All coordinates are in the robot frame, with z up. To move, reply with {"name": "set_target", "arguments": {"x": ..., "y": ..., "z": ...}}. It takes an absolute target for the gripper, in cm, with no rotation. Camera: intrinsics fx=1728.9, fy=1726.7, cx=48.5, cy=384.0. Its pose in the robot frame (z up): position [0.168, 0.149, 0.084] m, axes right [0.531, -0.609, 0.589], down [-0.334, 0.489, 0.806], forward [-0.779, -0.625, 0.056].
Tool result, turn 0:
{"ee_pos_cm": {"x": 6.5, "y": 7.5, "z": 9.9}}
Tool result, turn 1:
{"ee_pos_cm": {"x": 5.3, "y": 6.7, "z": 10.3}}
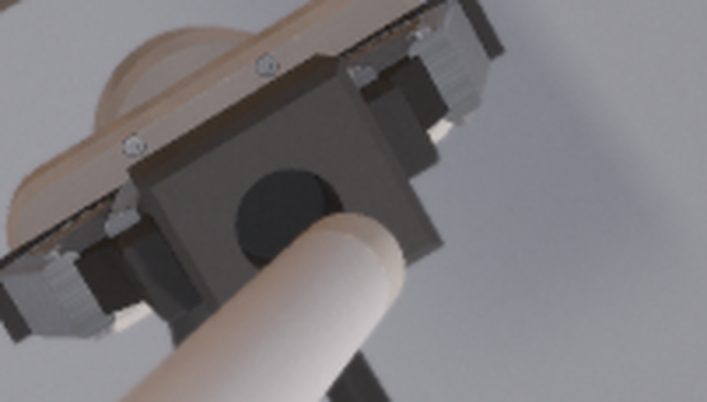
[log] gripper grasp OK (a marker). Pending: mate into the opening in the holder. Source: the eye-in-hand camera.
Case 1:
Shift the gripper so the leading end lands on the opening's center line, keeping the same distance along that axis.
{"name": "set_target", "arguments": {"x": 5.2, "y": 6.8, "z": 10.2}}

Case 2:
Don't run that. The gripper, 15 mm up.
{"name": "set_target", "arguments": {"x": 5.3, "y": 6.7, "z": 11.8}}
